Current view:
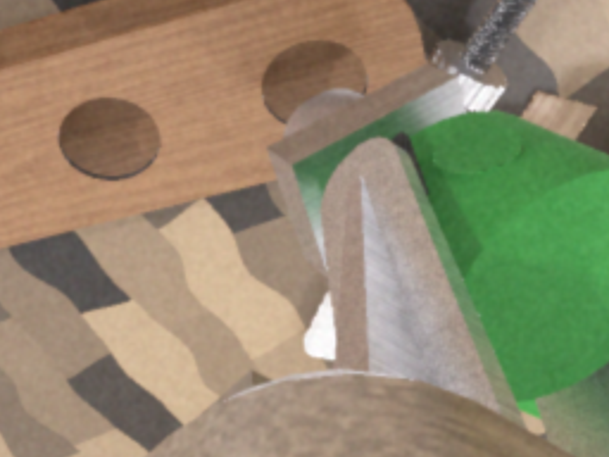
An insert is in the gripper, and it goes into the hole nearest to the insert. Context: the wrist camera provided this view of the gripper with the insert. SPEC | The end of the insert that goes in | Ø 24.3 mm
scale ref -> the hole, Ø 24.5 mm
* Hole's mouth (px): (314, 86)
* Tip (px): (321, 136)
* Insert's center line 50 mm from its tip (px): (458, 220)
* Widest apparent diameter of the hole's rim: 107 px
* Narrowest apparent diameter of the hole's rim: 88 px
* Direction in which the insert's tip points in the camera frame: [-0.37, -0.34, 0.87]
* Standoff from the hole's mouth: 14.3 mm
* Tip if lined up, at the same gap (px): (321, 121)
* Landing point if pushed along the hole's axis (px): (314, 100)
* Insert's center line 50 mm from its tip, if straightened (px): (354, 296)
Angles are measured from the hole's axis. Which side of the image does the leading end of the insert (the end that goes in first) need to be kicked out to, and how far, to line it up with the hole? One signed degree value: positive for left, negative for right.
-24°
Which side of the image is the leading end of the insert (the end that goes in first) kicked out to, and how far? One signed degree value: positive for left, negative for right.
24°
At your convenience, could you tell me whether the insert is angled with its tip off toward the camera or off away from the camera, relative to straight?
Away
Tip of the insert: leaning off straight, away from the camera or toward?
Away
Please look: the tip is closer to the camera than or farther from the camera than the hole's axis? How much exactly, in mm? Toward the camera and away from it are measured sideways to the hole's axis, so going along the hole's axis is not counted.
Farther, 4.0 mm
